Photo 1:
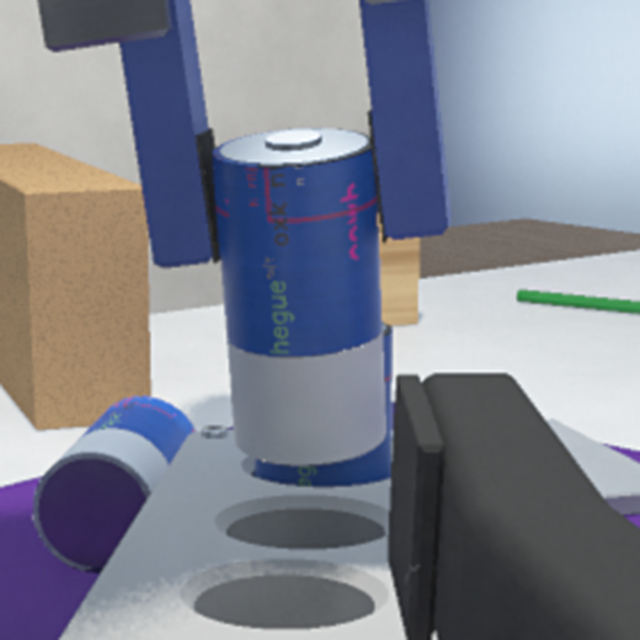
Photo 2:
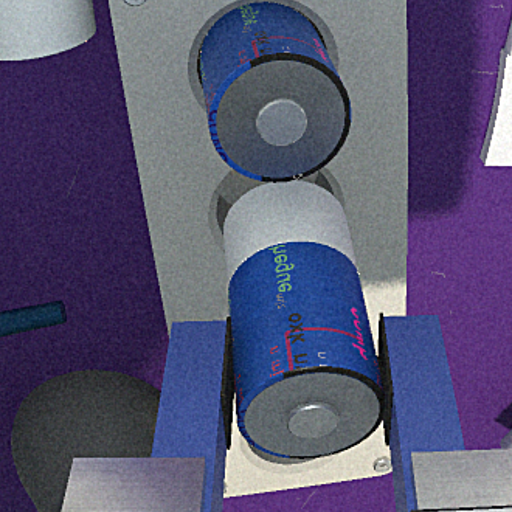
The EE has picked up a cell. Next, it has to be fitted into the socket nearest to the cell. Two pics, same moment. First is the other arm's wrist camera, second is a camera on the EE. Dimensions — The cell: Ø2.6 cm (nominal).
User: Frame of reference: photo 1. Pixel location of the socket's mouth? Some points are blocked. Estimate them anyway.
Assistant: (305, 520)

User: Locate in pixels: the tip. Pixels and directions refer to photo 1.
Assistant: (310, 436)

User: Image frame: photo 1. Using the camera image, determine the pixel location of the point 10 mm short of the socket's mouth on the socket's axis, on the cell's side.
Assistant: (306, 464)

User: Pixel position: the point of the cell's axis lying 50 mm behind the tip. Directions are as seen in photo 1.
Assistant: (293, 145)

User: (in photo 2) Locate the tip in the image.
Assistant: (284, 227)

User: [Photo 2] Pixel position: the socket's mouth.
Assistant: (277, 214)

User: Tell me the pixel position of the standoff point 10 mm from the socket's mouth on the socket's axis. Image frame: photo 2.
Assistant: (283, 238)

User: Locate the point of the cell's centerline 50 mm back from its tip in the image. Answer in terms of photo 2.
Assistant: (312, 417)

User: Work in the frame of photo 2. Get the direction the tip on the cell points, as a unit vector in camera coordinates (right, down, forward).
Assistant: [-0.06, -0.72, 0.69]

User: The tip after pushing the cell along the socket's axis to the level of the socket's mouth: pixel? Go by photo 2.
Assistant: (276, 195)

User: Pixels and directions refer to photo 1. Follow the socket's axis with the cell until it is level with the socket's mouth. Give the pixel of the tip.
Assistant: (309, 512)

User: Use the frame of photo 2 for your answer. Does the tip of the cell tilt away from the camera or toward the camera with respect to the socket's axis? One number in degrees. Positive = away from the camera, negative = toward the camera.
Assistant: -8

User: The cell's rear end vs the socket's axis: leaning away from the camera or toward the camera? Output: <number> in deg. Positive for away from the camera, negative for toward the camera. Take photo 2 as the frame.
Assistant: +8

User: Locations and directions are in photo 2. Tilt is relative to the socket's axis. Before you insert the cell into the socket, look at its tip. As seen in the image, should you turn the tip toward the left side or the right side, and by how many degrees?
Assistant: The left side, 4 degrees

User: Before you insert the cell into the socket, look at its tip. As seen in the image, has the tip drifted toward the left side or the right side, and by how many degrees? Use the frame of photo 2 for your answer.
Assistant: The right side, 4 degrees

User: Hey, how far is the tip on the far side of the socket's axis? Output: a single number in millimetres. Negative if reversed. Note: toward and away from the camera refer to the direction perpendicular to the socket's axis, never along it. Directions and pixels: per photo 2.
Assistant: -4.7

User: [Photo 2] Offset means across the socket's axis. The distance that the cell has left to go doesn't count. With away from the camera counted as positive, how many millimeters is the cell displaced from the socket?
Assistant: -4.7 mm

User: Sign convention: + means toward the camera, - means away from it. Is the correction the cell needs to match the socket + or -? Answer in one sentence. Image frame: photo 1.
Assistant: The correction is +.

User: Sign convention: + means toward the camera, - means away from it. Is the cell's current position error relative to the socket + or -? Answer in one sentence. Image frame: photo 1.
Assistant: The error is -.
